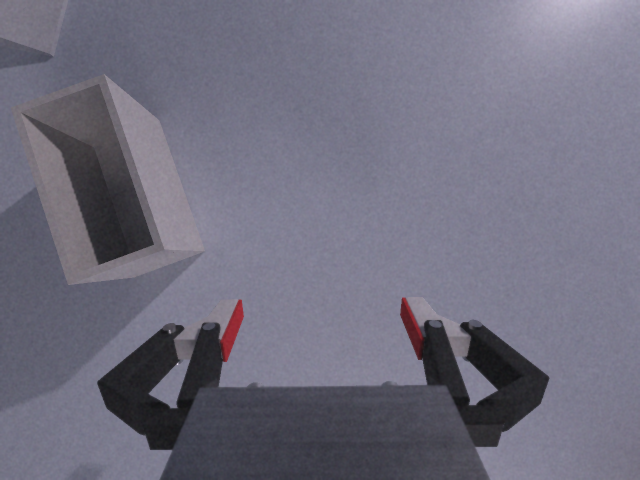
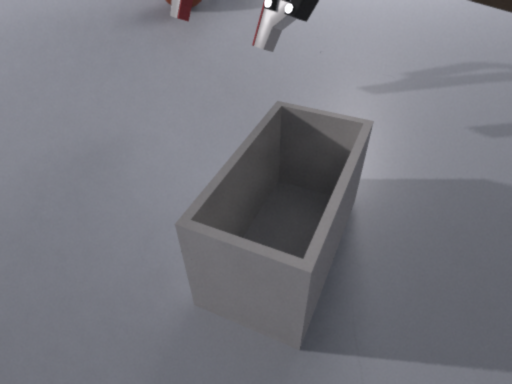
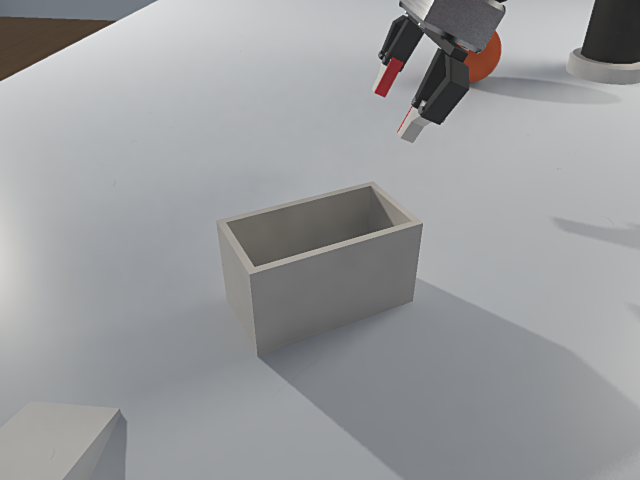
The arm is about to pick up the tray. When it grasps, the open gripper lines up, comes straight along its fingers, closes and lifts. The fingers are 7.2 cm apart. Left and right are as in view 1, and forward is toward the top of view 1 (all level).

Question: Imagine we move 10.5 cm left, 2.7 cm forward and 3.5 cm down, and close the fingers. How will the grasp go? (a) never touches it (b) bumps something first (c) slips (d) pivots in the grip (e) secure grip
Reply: e
